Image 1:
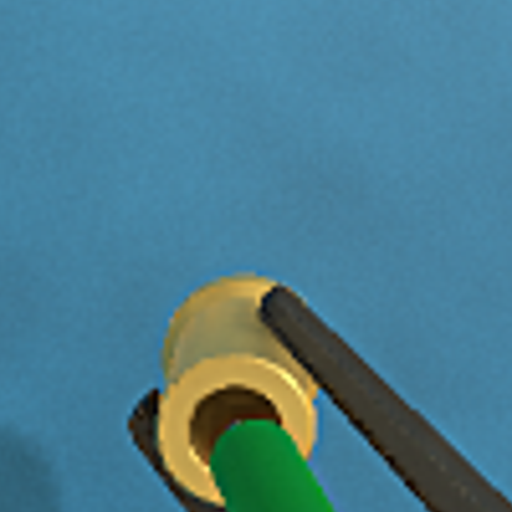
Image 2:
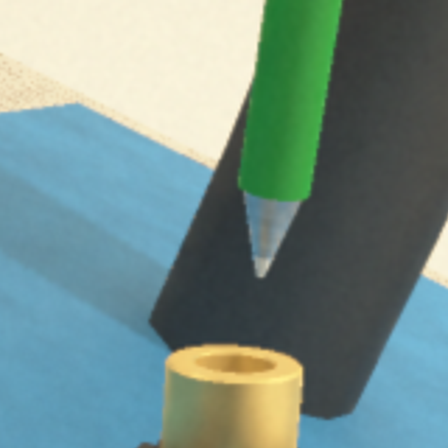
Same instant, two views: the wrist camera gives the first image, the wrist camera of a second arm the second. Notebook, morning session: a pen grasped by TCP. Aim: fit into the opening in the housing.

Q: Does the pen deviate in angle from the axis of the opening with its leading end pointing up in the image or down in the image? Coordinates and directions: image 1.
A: up
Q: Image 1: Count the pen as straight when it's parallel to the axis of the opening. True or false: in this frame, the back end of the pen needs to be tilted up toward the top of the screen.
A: True
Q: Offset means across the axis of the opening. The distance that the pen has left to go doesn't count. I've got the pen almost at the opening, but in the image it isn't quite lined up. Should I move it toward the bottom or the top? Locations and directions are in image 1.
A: bottom
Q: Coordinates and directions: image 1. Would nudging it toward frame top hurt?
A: Yes
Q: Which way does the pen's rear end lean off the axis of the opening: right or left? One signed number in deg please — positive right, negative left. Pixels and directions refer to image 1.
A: 11
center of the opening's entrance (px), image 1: (235, 432)
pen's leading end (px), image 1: (235, 425)
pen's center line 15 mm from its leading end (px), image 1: (262, 476)
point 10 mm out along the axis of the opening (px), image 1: (232, 455)
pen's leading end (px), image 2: (260, 275)
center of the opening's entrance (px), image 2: (234, 361)
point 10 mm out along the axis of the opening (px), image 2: (240, 279)
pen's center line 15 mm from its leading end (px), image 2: (278, 155)
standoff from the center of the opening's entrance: 10.2 mm
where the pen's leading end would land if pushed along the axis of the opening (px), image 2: (254, 358)
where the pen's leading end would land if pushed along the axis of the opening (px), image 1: (238, 403)
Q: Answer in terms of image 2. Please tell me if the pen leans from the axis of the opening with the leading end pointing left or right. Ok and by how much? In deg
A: 4° left
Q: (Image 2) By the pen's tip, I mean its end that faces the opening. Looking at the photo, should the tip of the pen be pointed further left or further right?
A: It should be pointed further right.
